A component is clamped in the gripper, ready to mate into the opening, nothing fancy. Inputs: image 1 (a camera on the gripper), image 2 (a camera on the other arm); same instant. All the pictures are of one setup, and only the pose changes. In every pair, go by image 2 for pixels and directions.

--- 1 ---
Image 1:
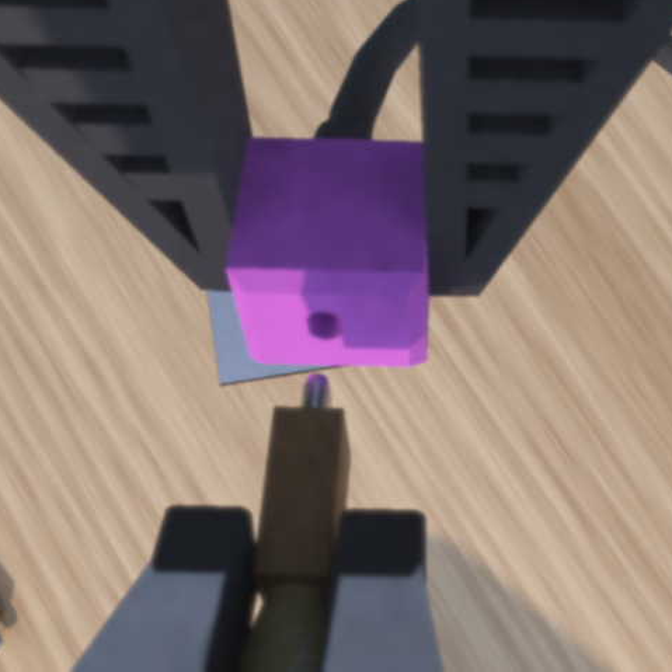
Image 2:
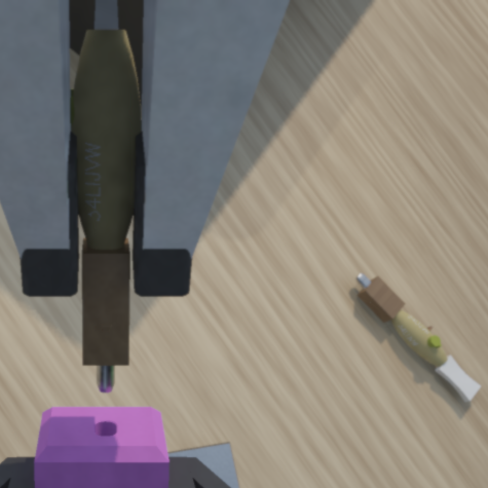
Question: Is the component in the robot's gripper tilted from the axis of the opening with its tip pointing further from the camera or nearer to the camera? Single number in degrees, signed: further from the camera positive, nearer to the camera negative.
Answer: 0
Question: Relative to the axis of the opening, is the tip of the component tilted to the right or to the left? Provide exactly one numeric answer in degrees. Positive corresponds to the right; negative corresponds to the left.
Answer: 0
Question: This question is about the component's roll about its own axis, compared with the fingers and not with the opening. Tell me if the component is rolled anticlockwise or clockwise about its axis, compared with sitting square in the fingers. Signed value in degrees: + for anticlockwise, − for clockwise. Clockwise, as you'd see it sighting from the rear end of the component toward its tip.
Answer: 0
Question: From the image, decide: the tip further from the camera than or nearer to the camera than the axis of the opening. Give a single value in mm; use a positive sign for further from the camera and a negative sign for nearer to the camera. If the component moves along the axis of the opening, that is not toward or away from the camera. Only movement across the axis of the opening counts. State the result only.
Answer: 0
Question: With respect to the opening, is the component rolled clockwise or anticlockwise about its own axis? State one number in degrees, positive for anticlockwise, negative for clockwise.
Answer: 0
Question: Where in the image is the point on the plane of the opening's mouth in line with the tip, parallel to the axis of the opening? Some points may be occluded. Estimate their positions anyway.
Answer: (105, 428)

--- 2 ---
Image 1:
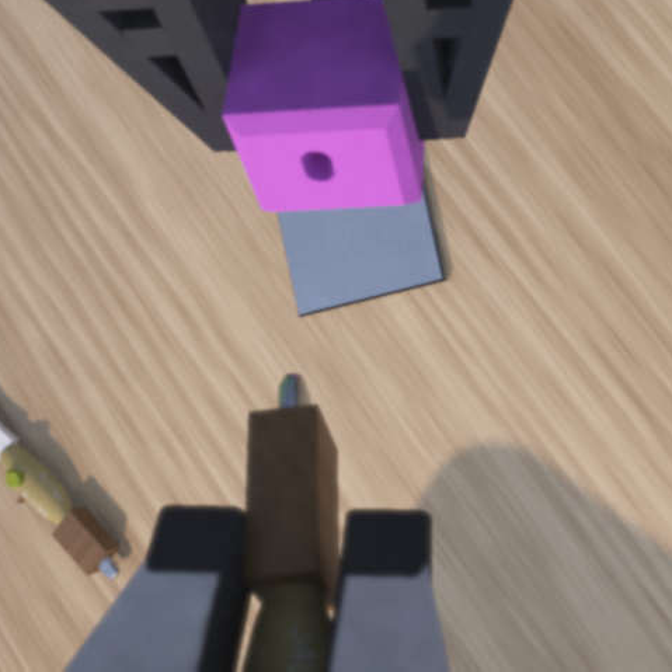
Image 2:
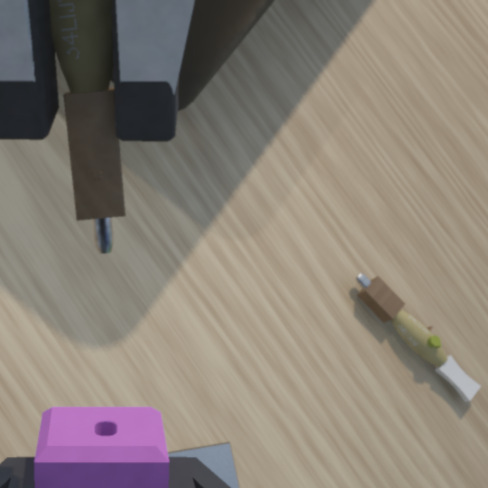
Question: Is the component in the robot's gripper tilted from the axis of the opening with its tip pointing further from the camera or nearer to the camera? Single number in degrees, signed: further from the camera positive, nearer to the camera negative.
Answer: 0
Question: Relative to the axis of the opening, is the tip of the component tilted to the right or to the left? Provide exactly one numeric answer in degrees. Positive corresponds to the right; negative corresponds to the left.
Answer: 5
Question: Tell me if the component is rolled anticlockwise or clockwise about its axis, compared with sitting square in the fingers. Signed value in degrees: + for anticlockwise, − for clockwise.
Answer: 7
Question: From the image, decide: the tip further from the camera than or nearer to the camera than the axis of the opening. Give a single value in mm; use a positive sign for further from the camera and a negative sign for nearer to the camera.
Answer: 0
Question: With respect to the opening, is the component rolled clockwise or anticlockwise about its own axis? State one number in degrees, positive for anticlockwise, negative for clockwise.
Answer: 0
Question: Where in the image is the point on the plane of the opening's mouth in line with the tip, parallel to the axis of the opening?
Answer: (104, 428)

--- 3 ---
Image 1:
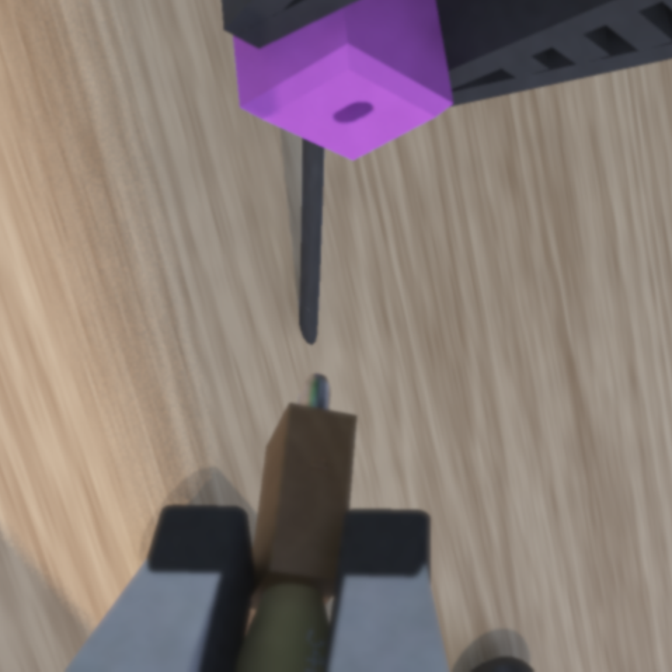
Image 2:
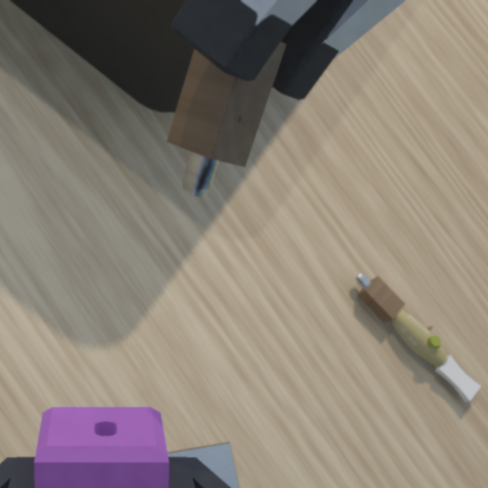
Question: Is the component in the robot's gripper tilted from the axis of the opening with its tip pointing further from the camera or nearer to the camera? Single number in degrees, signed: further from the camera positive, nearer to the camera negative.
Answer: -2
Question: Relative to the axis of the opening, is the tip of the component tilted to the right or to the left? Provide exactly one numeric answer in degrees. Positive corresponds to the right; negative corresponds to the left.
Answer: -16
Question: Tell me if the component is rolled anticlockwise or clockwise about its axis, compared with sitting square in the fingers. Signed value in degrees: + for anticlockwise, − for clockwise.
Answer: -20
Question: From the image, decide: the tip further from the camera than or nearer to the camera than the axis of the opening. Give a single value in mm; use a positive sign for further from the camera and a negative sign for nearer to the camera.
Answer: 1
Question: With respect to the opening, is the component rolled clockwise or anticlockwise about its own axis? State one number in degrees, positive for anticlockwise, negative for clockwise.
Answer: 32
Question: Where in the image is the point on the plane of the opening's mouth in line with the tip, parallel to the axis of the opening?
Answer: (184, 428)

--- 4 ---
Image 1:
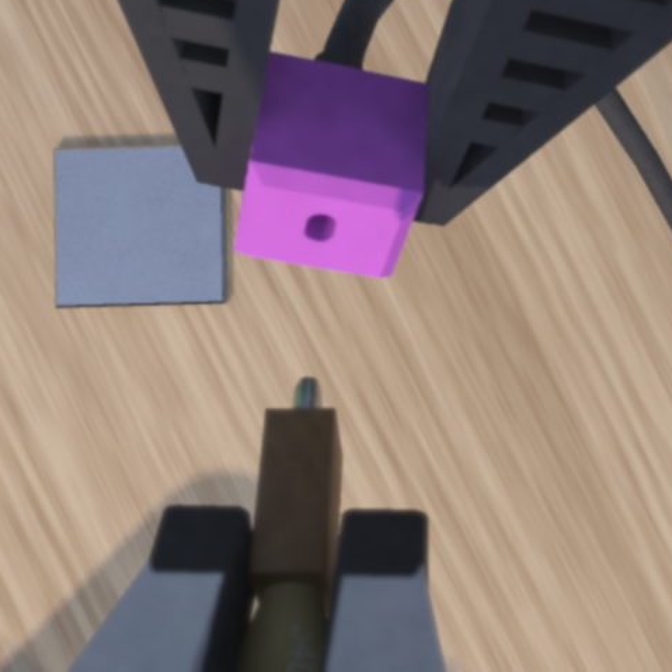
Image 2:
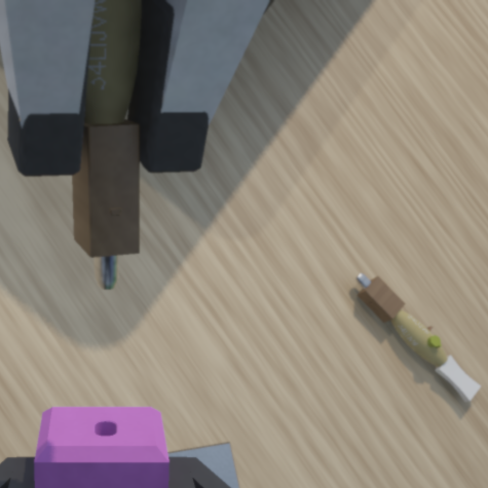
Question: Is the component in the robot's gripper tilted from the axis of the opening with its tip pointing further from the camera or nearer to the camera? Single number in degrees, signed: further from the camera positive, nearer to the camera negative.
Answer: 2
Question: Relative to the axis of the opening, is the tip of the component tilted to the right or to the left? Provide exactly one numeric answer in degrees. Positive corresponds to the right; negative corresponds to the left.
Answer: 1
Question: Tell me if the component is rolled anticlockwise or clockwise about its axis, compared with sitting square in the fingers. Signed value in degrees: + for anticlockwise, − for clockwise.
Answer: 0
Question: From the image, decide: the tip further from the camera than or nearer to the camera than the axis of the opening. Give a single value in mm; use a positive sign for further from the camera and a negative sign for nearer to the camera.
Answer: -5
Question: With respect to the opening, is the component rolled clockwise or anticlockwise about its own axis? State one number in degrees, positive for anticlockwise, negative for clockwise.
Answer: 15
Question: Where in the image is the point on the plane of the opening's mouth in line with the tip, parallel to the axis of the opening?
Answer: (106, 445)
